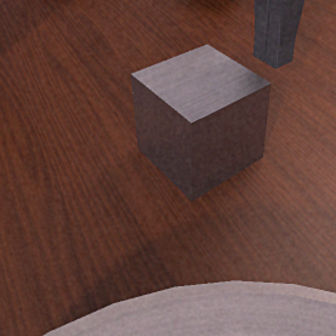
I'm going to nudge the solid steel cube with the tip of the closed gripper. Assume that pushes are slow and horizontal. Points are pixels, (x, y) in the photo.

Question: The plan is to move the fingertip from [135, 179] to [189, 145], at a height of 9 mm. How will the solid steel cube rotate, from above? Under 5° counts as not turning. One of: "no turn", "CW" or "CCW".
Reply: no turn
